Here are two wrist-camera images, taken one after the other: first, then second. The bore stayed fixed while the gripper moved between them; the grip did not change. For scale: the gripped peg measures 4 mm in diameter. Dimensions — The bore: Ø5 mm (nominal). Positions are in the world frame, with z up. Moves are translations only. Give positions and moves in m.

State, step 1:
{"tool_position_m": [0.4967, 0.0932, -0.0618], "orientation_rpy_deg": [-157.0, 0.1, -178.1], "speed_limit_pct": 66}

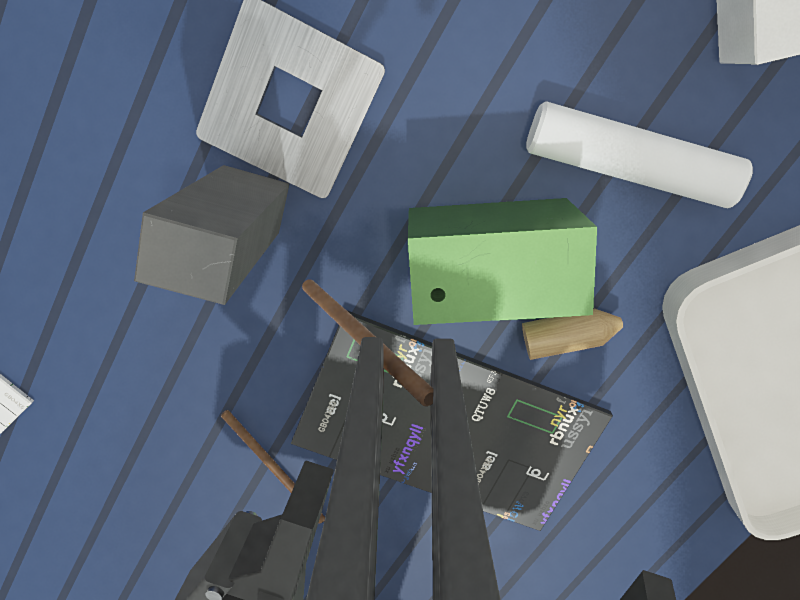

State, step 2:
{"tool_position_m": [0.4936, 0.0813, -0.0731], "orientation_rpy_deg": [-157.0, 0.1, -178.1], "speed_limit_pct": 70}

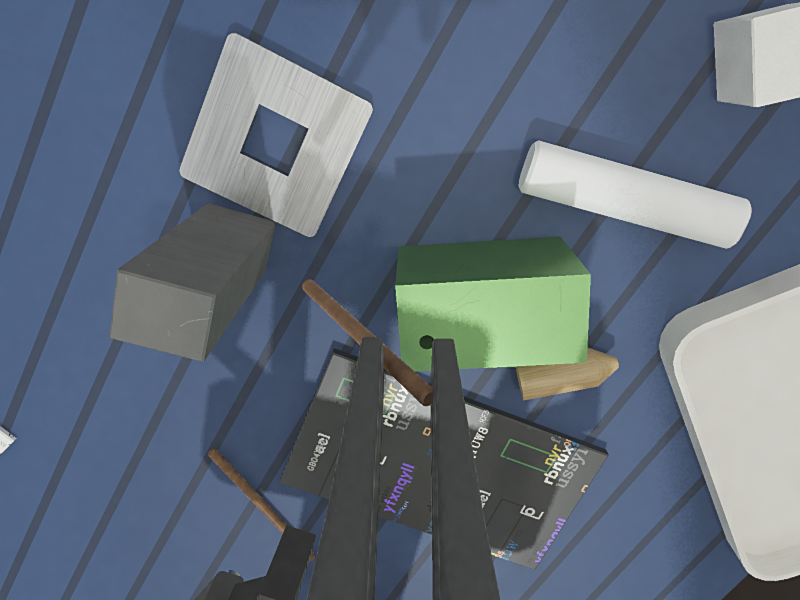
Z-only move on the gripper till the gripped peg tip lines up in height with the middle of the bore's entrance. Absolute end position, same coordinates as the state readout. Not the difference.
[0.4936, 0.0813, -0.0813]

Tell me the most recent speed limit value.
70%
